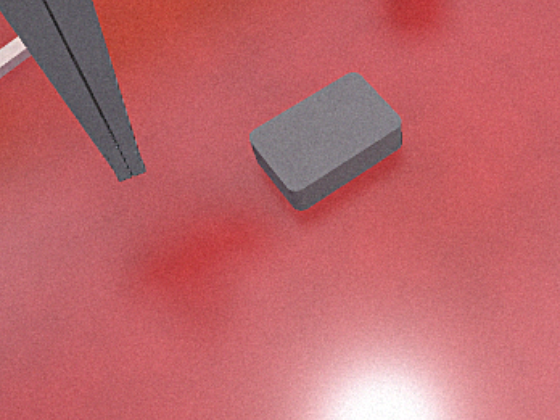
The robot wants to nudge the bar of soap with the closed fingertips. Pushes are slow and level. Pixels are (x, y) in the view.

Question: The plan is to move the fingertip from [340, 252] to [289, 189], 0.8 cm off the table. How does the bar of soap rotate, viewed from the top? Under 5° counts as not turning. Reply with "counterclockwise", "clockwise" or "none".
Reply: clockwise

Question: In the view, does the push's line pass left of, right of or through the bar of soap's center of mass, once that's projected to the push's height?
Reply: Left of it

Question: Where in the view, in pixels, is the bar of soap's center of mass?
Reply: [327, 139]
